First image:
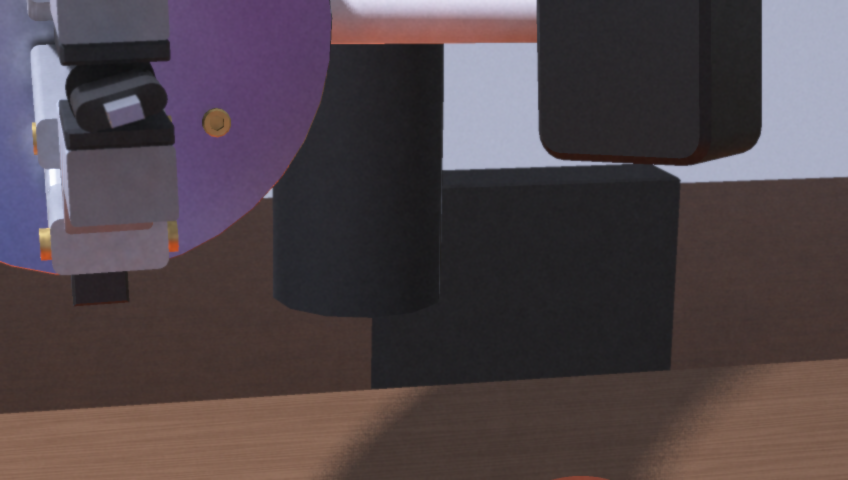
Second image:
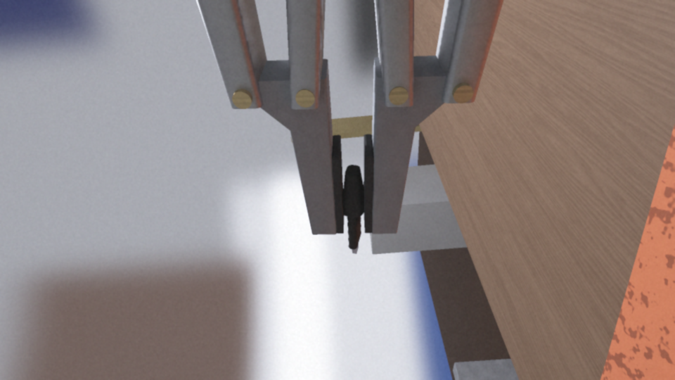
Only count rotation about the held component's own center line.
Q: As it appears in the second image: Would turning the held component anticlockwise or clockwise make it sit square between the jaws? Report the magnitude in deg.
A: 14° anticlockwise
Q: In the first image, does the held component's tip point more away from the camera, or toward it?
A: Toward
